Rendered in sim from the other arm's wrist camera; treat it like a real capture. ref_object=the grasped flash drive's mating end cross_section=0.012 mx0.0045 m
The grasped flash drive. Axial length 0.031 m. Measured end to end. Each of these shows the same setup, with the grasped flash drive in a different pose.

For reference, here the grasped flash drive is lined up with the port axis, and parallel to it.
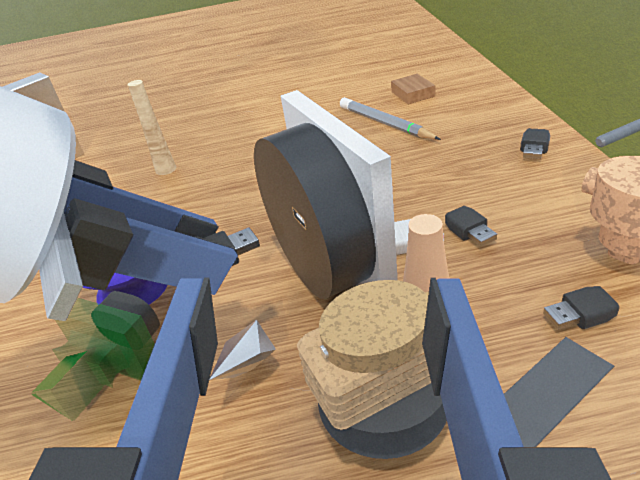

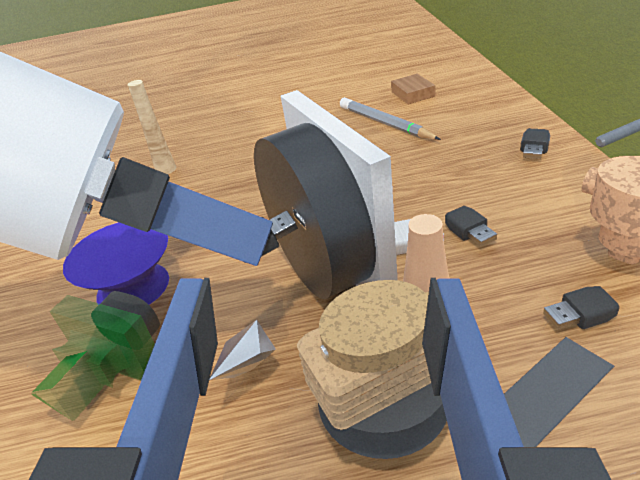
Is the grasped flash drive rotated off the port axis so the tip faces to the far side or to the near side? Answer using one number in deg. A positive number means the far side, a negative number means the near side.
-10
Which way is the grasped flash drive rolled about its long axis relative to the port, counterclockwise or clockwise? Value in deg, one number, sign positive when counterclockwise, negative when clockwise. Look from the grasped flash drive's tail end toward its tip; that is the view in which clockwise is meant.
0
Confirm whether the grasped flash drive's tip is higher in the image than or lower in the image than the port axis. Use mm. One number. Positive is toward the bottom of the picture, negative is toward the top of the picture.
-1
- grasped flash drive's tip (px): (292, 219)
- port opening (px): (299, 218)
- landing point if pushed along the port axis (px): (295, 217)

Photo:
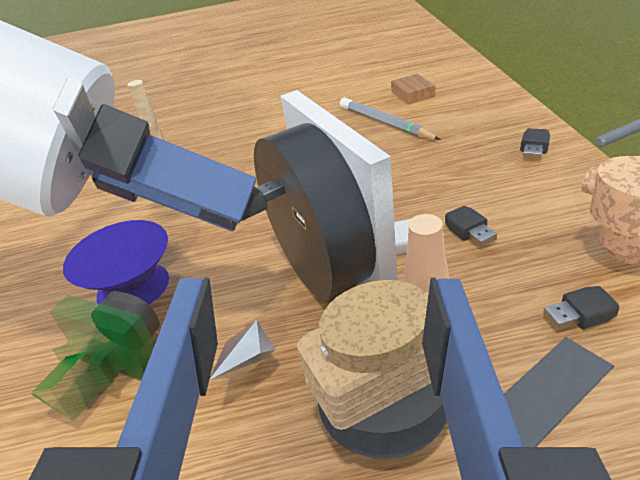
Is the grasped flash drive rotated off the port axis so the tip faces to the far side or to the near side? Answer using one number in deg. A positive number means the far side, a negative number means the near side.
+1
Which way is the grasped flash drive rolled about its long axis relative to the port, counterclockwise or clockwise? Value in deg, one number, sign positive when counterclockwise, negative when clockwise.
+10
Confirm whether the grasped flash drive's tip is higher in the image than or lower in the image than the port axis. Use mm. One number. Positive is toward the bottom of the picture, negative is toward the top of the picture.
-18
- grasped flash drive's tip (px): (280, 186)
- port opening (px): (299, 218)
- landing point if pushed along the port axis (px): (280, 185)

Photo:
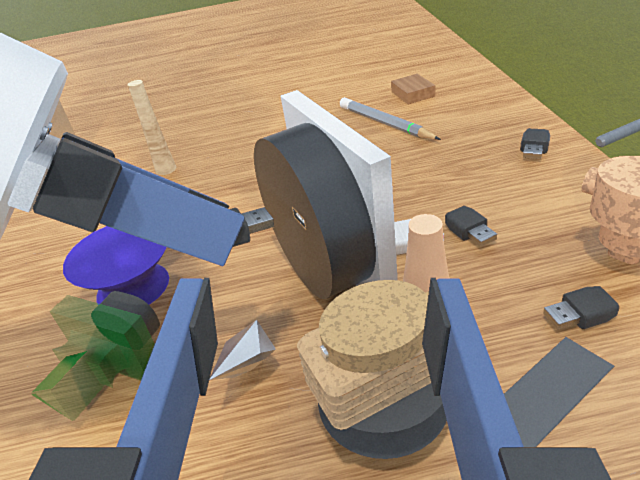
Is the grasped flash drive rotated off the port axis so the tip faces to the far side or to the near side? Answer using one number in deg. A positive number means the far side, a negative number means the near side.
0
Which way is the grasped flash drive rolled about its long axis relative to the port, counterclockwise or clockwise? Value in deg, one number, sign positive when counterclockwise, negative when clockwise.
+4
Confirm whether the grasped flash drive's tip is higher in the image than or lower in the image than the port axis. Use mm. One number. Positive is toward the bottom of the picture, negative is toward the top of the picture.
-6
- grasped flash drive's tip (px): (269, 216)
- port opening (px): (299, 218)
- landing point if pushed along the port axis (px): (305, 201)
